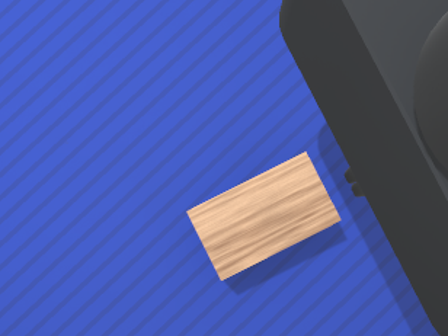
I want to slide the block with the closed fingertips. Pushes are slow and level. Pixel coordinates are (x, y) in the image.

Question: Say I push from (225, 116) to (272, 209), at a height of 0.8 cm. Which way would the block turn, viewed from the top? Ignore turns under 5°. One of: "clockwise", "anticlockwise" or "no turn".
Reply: clockwise
